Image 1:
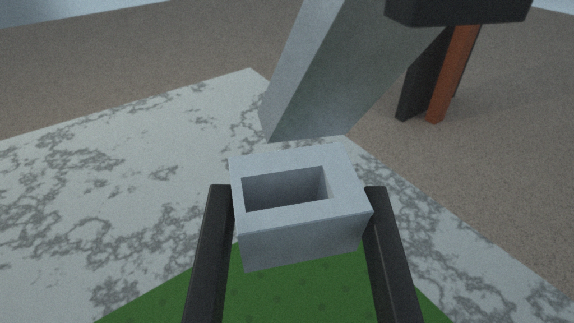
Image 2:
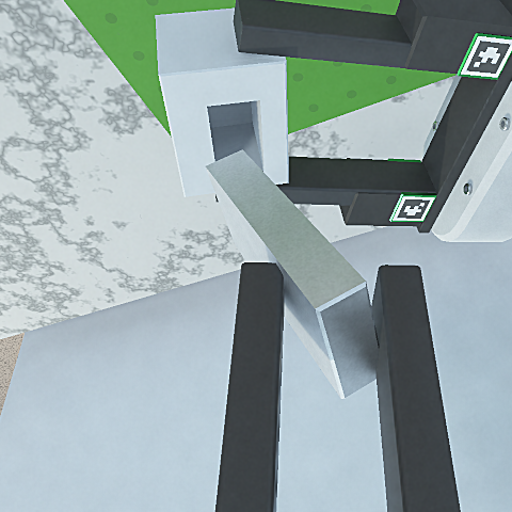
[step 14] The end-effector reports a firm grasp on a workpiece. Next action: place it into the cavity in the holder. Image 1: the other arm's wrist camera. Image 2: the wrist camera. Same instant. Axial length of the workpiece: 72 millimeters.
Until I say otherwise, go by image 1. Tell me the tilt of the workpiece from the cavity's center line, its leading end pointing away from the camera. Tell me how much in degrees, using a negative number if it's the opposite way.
12
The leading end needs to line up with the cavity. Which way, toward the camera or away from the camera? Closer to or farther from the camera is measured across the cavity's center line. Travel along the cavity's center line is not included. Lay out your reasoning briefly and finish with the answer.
Image 1: leading end at [302, 124], cavity at [286, 187]
Image 2: leading end at [237, 198], cavity at [238, 145]
Let g be the gap along the axis, d the offset away from image 1's camera, and s the offset to the right in image 1
s ≈ 4.6 mm
In image 1 it looks 22.5 mm out along the axis: 0.59 g + 0.81 d - 0.02 s = 22.5
In image 2 it looks 16.4 mm out along the axis: 0.66 g - 0.25 d - 0.71 s = 16.4
Solving: g = 31.6 mm, d = 4.8 mm
Final answer: Toward
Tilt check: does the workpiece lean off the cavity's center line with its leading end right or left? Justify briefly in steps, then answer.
Leading end at [302, 124]
30 mm back along its center line: [342, 65]
If it were straight, that would be at [309, 46]
The difference has a component of 33.5 px right
At about 3.58 px/mm, that's 33.5 / 3.58 = 9.4 mm
Its rear end leans asin(9.4 / 30) = 18° that way, so its leading end points left
Final answer: Left
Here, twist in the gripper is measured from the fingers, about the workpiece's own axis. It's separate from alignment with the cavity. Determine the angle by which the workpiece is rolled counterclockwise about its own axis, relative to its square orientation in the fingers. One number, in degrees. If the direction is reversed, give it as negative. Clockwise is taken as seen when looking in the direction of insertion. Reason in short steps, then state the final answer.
Across its leading end, its midline runs from [297, 112] to [307, 138]
Square in the fingers, that would run from [301, 112] to [303, 138]
So it's rolled about 15° counterclockwise
Final answer: 15
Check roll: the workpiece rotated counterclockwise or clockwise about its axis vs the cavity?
Counterclockwise
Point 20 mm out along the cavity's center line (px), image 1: [287, 156]
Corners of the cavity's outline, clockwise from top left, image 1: [240, 177], [322, 165], [334, 197], [245, 212]
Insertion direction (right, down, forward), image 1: [-0.03, 0.65, 0.76]
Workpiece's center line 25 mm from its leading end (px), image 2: [269, 238]
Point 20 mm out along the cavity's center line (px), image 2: [245, 183]
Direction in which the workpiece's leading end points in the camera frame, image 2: [-0.46, -0.46, 0.76]
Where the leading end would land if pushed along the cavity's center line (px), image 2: [226, 134]
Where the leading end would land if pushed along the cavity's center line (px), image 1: [297, 179]
